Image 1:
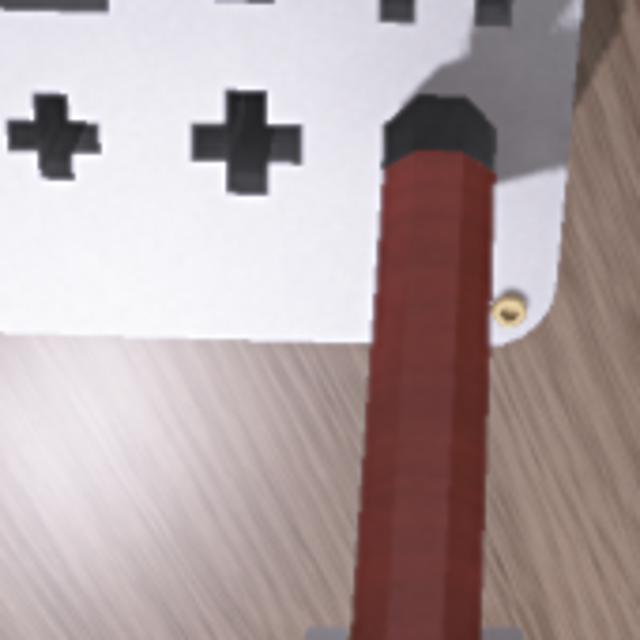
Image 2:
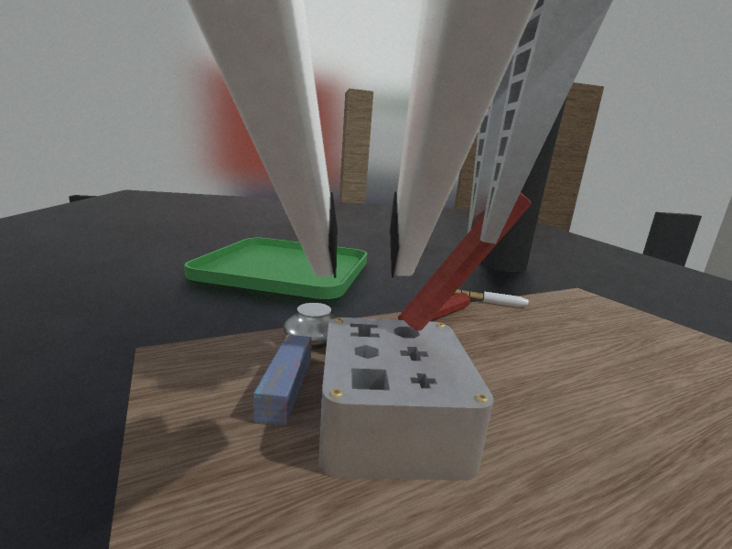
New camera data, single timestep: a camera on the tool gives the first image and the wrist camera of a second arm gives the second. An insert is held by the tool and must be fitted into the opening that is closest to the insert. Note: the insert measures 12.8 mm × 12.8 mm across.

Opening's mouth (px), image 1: (438, 149)
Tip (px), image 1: (439, 181)
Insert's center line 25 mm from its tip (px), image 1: (429, 378)
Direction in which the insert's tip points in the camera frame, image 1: [0.05, -0.90, 0.43]
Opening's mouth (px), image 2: (406, 332)
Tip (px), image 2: (410, 322)
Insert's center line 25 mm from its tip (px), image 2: (441, 286)
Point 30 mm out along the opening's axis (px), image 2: (413, 278)
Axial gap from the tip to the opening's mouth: 6 mm
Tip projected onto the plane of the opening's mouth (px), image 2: (409, 332)
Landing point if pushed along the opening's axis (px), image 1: (438, 161)
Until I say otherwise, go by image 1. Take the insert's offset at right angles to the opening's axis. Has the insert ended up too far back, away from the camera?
Yes
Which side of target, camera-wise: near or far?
Far.
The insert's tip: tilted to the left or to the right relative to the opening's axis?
Right
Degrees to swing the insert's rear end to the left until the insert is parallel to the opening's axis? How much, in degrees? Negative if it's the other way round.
-4
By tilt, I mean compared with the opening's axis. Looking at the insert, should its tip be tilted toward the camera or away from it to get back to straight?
away
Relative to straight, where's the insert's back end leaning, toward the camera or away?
It's leaning away from the camera.
